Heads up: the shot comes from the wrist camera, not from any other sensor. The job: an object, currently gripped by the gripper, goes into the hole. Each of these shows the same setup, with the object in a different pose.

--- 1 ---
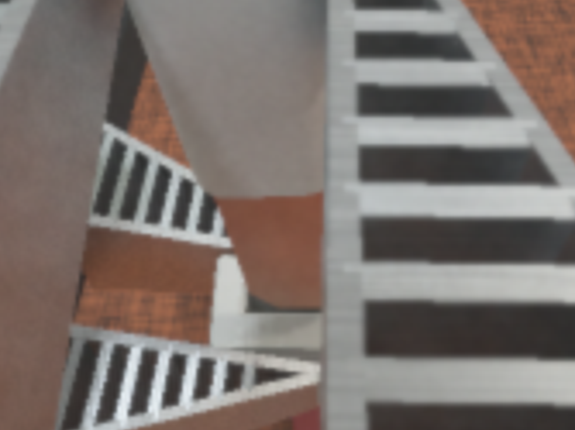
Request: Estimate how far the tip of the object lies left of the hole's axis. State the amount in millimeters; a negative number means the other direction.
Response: -1
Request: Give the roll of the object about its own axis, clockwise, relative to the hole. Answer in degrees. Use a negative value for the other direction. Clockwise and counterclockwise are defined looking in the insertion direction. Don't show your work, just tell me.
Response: -1
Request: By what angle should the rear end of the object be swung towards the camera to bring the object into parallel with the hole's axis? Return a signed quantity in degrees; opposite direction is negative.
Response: 3
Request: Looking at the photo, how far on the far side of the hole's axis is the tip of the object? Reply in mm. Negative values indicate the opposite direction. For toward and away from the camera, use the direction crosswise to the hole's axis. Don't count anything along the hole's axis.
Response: -2

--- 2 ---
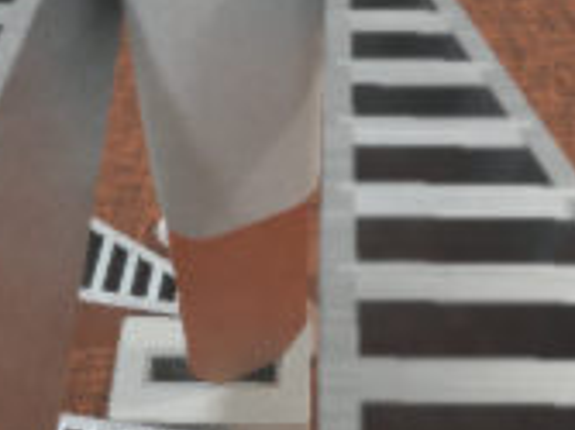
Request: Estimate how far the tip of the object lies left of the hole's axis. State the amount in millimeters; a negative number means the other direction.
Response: -6
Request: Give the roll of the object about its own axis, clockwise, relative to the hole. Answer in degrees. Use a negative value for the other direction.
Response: -24
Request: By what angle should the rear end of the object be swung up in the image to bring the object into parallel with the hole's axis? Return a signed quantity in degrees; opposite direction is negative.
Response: -10
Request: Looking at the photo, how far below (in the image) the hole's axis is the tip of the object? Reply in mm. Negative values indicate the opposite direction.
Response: 0

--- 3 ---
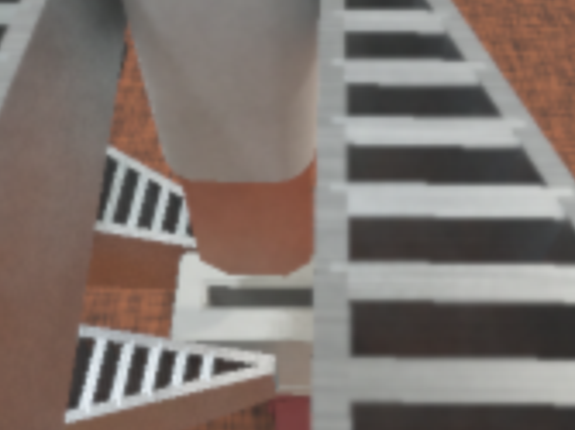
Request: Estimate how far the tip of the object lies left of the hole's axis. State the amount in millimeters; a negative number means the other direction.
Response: 0
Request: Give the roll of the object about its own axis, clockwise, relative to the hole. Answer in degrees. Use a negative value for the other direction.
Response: 0
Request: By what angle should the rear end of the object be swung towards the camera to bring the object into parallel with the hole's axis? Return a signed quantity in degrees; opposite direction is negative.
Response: 0
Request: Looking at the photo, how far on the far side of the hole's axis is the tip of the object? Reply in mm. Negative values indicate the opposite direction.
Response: 0

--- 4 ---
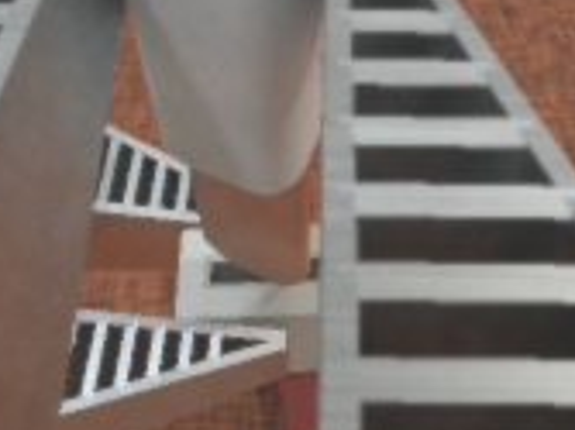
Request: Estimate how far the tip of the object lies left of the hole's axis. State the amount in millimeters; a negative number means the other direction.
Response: 2
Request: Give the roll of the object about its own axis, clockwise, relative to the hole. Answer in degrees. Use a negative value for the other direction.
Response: 24
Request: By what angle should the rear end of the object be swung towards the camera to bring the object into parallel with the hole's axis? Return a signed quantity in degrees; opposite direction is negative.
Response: 1
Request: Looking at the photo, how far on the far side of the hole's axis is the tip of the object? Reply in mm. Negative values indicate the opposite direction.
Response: 0

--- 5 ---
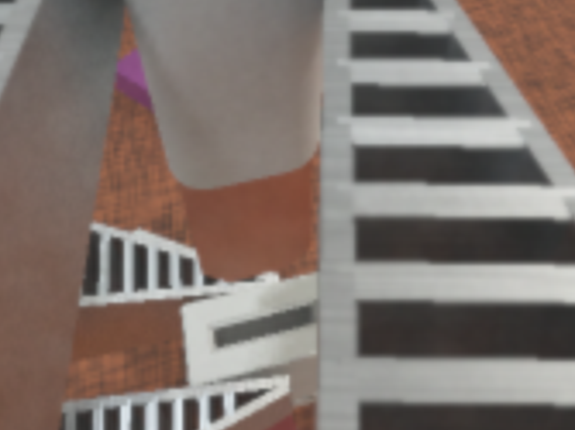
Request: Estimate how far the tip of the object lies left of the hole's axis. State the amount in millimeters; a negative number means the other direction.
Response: 0
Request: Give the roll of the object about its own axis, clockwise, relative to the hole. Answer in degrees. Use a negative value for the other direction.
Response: 0
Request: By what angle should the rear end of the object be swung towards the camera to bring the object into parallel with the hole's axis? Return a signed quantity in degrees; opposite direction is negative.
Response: 0
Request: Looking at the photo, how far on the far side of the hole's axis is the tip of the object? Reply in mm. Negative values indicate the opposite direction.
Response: 0

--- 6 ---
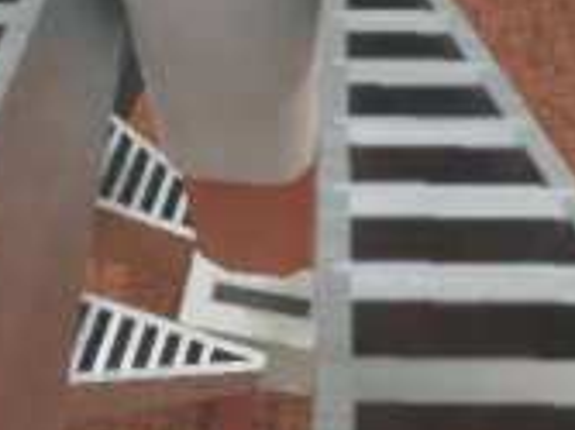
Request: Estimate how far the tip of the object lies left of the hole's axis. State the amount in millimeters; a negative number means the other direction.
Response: 2
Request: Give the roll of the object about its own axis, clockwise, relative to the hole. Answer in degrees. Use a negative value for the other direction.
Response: -3
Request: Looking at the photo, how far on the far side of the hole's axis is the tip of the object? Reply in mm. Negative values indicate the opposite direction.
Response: -5
